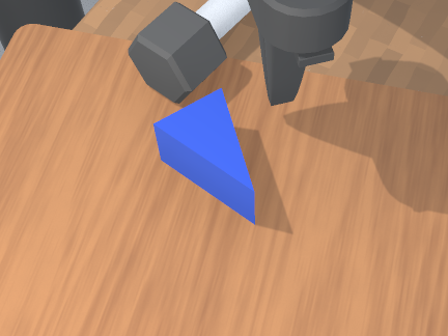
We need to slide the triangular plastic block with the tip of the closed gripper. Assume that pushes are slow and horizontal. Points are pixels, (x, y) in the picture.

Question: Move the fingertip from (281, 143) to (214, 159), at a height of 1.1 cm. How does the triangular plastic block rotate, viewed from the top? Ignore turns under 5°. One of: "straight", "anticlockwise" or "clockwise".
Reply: straight
